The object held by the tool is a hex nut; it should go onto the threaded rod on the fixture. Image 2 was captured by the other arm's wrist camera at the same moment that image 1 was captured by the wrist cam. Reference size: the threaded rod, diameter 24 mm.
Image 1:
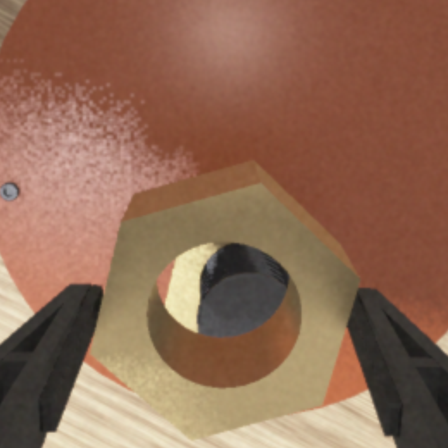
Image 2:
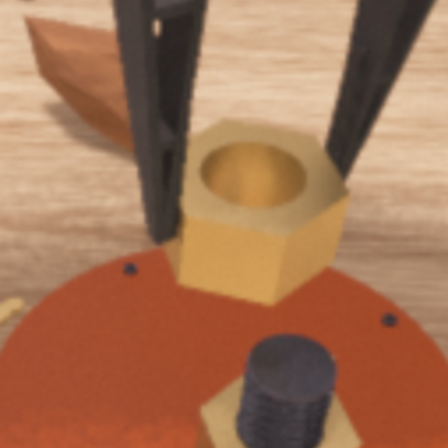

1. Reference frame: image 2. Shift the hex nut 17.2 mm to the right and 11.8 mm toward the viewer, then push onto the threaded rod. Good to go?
Yes. It's already straight, so go ahead.
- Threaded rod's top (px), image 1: (249, 323)
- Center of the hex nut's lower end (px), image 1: (222, 275)
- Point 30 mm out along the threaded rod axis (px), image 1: (253, 384)
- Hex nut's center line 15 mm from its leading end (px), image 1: (224, 304)
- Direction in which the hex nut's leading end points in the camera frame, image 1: [-0.03, -0.21, 0.98]
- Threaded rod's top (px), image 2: (292, 364)
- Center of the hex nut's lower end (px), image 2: (242, 243)
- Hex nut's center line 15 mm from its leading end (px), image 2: (250, 193)
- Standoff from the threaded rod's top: 26.7 mm
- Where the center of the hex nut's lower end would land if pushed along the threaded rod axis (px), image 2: (231, 321)
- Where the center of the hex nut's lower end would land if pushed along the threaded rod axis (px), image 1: (223, 236)
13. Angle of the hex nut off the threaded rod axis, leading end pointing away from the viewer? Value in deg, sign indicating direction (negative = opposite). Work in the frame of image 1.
-1
